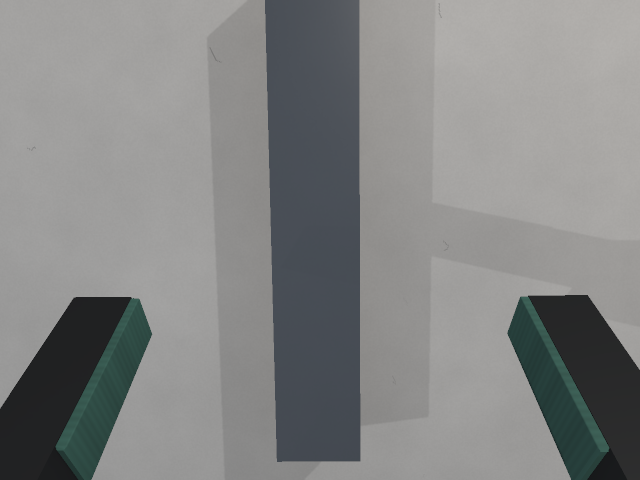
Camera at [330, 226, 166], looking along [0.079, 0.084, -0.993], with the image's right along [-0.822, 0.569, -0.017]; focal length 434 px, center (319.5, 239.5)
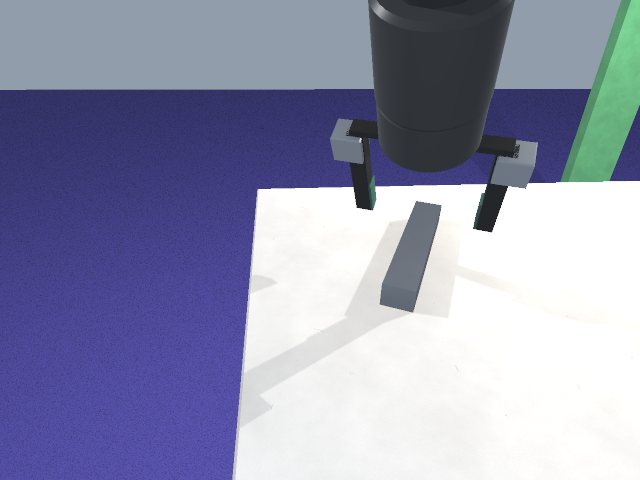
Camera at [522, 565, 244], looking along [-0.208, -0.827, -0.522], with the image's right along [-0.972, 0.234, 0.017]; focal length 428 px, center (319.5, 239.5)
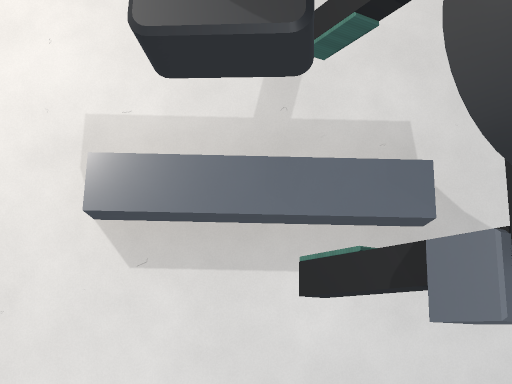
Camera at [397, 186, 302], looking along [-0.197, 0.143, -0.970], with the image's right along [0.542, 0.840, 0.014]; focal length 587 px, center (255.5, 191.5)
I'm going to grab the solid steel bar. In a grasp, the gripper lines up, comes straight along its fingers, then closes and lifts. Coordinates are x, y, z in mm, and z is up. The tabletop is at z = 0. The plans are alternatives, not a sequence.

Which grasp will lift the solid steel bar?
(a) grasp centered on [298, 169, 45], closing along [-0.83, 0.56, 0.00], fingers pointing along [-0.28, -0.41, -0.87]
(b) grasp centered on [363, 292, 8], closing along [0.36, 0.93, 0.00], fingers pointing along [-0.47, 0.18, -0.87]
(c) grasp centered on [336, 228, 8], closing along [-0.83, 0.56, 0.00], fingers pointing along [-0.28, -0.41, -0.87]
(c)

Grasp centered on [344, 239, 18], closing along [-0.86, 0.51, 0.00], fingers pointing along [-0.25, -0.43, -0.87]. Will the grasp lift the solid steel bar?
Yes

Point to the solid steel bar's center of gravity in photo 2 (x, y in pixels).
[414, 248]

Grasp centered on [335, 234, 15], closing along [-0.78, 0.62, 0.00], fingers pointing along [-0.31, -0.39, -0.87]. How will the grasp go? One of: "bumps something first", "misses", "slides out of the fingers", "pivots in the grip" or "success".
success

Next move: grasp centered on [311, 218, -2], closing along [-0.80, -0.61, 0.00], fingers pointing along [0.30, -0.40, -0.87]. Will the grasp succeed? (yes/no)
no

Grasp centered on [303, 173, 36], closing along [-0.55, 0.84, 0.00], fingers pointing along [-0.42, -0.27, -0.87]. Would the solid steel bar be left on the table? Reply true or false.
true

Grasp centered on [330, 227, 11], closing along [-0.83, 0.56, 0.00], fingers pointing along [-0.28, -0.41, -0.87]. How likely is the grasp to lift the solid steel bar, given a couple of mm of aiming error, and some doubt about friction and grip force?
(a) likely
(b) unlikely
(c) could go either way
a
